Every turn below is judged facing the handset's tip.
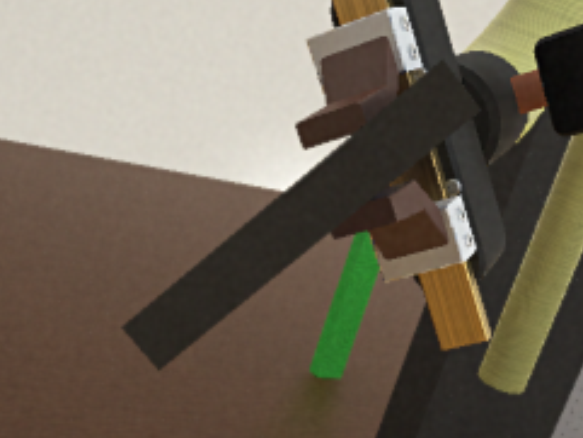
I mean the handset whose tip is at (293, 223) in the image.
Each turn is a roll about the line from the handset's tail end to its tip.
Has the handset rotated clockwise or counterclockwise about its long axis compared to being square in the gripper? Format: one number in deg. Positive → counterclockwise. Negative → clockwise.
21
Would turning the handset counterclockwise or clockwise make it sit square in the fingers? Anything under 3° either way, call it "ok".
Clockwise
